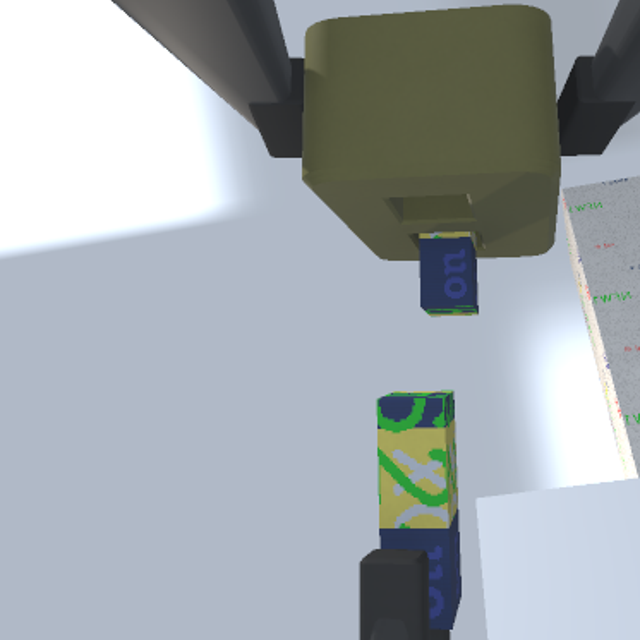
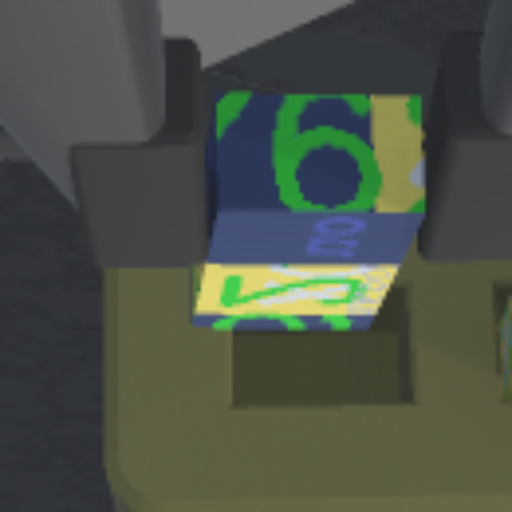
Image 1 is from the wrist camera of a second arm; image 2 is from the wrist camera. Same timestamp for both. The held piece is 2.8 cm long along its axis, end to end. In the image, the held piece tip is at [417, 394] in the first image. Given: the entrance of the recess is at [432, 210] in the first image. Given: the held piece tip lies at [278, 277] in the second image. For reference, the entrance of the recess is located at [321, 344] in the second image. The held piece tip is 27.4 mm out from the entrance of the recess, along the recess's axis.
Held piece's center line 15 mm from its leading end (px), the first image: [420, 508]
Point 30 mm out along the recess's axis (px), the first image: [437, 414]
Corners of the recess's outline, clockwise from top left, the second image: [230, 289], [407, 285], [413, 399], [233, 403]
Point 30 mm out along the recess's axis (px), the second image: [333, 240]
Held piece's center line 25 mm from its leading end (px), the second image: [315, 166]
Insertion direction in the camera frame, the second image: [0.00, 0.34, 0.94]
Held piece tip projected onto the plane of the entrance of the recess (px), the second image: [274, 366]
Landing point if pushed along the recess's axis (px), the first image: [414, 204]

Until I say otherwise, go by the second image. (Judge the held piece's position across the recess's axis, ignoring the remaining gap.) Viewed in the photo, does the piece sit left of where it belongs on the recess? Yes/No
Yes

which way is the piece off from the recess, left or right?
left

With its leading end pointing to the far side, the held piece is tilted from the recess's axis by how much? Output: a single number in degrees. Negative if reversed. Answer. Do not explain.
-1

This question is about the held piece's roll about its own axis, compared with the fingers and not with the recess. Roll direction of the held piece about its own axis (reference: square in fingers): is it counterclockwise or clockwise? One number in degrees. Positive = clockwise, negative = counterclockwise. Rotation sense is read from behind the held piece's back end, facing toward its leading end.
0

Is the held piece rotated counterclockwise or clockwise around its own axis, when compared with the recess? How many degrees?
0°

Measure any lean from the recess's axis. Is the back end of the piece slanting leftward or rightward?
It slants rightward.

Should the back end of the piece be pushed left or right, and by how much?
Left, 5°

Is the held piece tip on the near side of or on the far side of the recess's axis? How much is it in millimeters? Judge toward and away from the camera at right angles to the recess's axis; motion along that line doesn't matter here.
Near side, 3 mm
